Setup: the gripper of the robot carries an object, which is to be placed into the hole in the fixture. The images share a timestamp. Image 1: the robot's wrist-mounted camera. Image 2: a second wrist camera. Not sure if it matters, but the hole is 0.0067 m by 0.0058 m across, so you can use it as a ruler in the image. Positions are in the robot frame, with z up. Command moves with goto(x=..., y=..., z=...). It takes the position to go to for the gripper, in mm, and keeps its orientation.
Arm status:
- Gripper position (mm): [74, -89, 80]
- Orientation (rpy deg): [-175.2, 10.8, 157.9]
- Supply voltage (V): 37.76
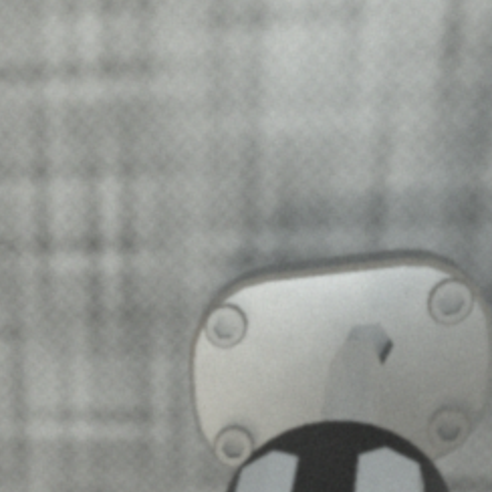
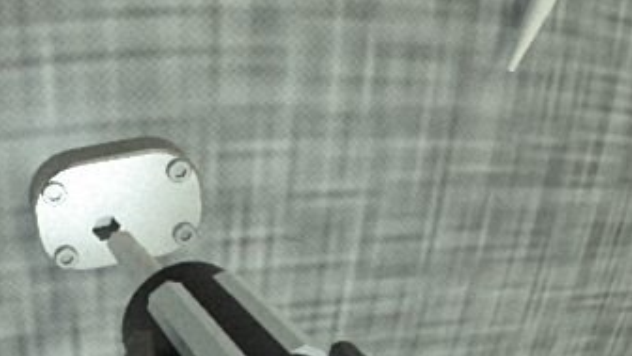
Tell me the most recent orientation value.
[-175.2, 10.8, 157.9]
